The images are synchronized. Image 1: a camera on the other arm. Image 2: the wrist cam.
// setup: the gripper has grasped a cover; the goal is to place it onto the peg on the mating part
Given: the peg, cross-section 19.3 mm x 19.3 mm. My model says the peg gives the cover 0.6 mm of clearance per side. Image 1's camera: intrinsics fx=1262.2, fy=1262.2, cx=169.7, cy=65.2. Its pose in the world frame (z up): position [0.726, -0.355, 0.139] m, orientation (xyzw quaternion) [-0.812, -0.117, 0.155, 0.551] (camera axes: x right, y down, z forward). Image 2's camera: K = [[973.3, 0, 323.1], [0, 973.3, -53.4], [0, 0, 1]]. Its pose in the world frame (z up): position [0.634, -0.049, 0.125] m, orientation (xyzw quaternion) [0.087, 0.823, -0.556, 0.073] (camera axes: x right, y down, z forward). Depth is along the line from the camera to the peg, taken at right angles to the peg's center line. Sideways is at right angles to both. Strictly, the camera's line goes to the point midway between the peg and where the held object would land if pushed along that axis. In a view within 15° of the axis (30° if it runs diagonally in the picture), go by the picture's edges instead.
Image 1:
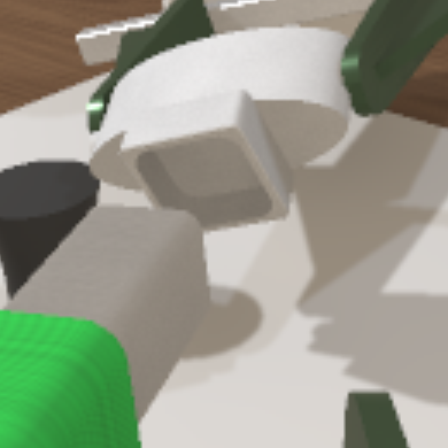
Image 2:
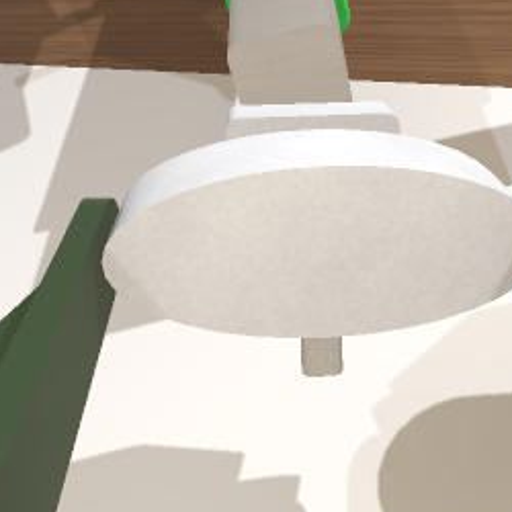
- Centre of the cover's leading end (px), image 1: (204, 184)
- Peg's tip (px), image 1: (149, 261)
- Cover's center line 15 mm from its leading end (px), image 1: (218, 126)
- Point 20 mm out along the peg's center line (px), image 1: (193, 203)
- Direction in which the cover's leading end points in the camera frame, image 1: [-0.20, 0.65, -0.73]
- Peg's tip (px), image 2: (290, 80)
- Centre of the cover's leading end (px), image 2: (309, 184)
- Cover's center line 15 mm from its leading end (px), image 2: (318, 214)
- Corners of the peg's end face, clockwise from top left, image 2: (222, 45), (333, 20), (356, 115), (250, 139)
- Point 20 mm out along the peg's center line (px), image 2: (294, 144)
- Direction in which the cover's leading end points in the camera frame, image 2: [-0.10, -0.02, 1.00]
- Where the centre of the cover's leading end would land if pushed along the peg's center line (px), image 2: (301, 84)
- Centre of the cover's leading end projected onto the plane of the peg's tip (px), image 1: (141, 267)
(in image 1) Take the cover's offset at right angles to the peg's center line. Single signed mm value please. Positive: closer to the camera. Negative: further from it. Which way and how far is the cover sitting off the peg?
-1.9
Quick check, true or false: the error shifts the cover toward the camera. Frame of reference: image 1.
False
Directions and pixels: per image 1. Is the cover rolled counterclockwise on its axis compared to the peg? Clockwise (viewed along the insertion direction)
No
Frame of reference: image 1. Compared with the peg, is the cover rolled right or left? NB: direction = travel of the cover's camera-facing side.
Left
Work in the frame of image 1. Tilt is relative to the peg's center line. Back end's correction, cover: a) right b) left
a
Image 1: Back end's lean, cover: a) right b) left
b
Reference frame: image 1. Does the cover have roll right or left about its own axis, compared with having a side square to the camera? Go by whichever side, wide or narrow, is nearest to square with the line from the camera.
Left
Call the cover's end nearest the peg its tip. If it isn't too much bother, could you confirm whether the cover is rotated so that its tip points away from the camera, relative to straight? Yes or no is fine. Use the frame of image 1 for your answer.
Yes
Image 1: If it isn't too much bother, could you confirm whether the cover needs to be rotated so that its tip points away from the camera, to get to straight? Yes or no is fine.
No
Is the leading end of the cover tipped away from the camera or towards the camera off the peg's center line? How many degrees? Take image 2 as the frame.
20° away
